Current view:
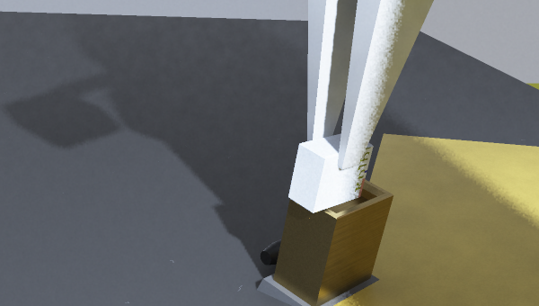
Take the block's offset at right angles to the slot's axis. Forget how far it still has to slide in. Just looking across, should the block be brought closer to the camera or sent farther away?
farther away

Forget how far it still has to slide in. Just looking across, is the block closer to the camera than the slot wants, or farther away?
closer

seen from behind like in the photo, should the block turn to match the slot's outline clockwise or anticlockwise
anticlockwise

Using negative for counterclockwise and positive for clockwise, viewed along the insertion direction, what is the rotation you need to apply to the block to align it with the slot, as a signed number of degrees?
-3°

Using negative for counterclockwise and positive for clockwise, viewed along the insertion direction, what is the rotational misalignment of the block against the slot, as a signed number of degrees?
+3°

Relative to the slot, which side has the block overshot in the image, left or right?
Left

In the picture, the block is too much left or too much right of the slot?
Too much left

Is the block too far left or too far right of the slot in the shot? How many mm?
Left, 7 mm
